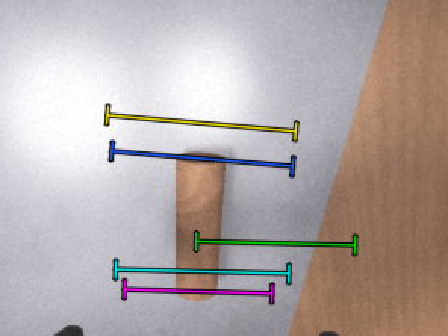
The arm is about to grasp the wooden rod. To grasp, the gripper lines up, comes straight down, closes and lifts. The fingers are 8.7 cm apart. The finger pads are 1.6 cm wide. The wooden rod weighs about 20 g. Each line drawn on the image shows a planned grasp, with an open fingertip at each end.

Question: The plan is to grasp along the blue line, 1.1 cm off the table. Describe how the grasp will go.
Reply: It's held firmly, and lifts cleanly.
